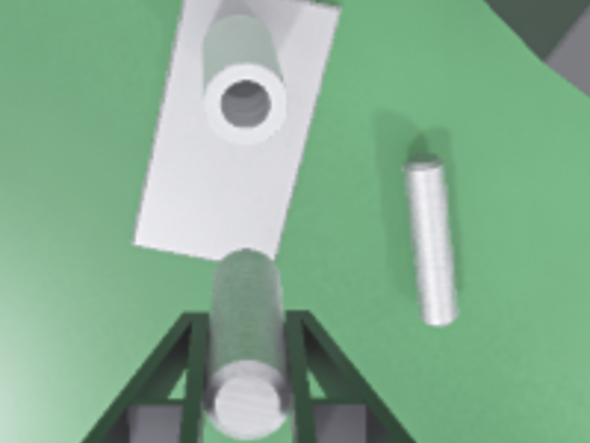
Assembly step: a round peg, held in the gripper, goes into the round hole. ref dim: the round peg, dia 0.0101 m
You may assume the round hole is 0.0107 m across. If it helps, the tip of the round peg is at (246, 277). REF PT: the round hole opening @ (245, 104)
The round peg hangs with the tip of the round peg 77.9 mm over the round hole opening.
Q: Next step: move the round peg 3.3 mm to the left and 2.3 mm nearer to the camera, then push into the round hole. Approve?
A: No. That move goes the wrong way. Swing the round peg's tail end 6.6° further from the camera, pivoting on its tip. Move the round peg 3.3 mm to the right and 2.3 mm nearer to the camera. Then push it straight in.
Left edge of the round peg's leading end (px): (222, 280)
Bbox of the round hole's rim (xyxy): [220, 79, 271, 129]
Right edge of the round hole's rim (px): (271, 101)
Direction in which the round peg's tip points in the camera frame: [-0.02, -0.28, 0.96]
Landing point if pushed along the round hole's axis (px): (230, 116)
